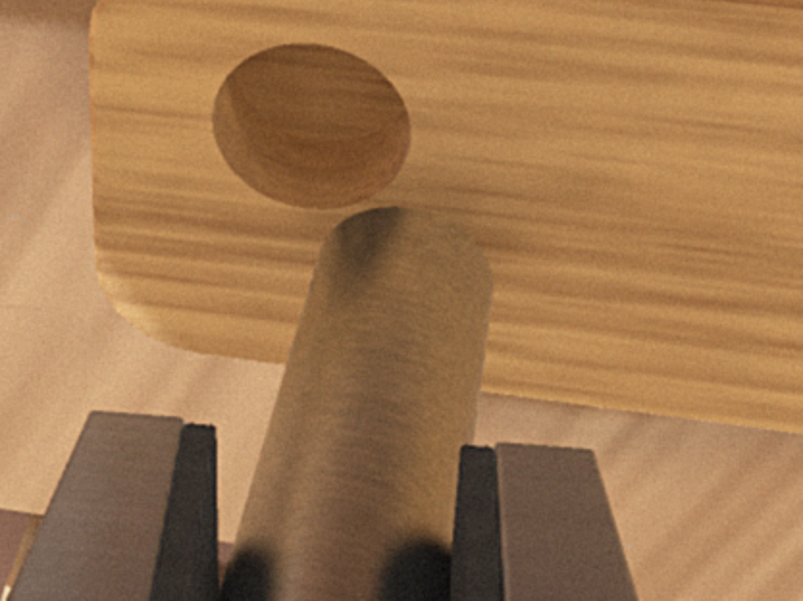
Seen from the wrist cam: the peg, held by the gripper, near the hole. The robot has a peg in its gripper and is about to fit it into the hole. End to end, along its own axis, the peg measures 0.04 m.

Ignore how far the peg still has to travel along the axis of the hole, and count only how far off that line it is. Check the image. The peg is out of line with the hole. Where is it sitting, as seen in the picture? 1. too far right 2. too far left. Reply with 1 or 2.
1
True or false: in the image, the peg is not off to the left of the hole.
True
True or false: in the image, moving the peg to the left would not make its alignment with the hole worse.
True
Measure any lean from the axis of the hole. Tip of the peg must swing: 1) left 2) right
1
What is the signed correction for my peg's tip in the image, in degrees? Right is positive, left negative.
-4°
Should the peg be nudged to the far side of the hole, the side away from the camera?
No
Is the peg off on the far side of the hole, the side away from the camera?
Yes
